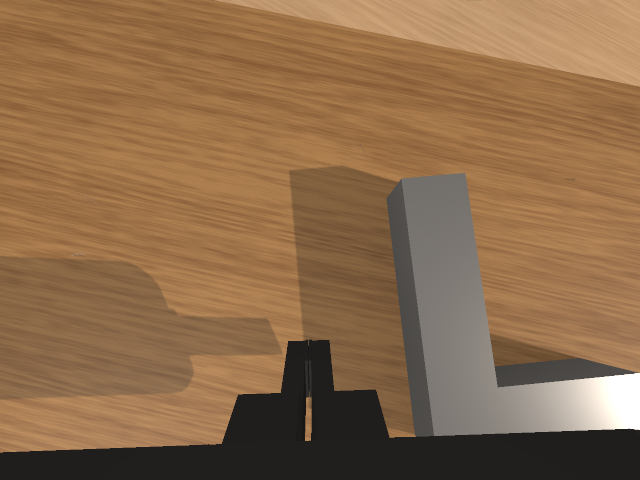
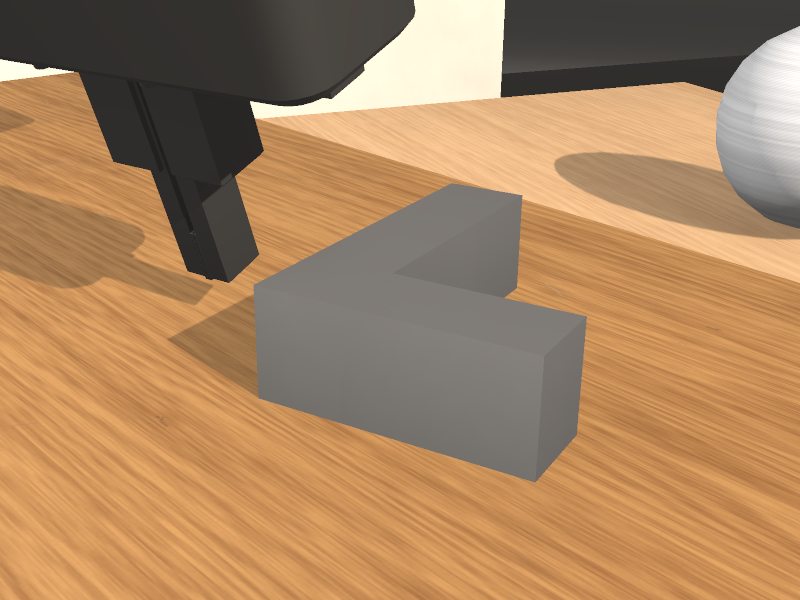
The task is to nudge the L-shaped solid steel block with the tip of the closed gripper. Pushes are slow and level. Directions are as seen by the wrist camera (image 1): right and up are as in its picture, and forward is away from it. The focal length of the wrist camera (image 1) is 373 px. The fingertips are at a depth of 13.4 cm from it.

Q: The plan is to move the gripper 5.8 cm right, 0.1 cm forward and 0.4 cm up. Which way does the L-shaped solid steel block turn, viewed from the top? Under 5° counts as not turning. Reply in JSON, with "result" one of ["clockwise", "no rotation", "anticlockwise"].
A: {"result": "no rotation"}
